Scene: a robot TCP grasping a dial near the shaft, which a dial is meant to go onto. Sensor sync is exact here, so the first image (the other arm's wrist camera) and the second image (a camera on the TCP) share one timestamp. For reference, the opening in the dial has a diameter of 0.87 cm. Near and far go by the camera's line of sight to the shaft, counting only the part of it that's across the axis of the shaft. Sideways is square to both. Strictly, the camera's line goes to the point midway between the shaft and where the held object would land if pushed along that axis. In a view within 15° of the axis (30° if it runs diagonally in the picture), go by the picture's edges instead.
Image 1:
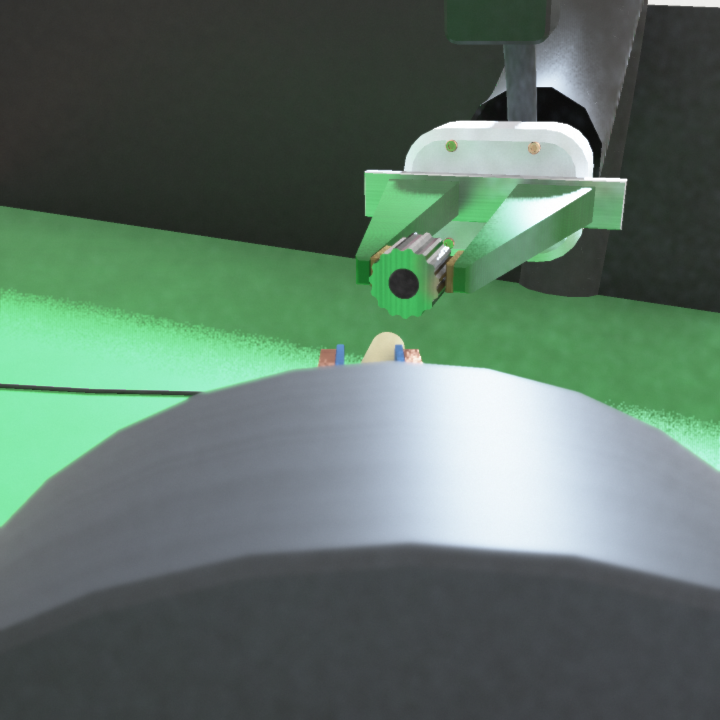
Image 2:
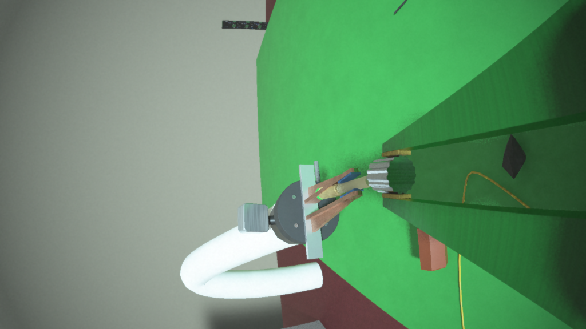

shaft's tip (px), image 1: (387, 348)
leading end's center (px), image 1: (403, 283)
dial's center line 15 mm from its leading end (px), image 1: (417, 269)
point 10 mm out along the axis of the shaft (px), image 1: (393, 336)
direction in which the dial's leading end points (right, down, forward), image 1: [-0.32, 0.36, -0.88]
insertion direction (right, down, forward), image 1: [-0.17, 0.31, -0.93]
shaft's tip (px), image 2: (370, 180)
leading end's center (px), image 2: (380, 175)
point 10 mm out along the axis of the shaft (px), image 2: (378, 178)
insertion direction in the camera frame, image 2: [-0.26, 0.21, 0.94]
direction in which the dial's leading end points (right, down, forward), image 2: [-0.20, 0.05, 0.98]
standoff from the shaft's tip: 26 mm
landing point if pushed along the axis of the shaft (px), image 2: (358, 181)
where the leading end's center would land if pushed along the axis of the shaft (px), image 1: (390, 308)

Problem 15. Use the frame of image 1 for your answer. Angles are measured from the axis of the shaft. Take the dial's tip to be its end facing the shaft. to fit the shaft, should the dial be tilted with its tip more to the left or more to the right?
right

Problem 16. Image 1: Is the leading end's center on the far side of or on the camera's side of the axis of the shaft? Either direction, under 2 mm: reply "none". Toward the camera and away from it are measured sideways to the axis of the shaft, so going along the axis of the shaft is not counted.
camera's side

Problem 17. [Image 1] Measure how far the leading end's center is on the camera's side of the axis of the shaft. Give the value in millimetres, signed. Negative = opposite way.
10

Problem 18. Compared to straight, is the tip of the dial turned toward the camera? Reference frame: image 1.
No
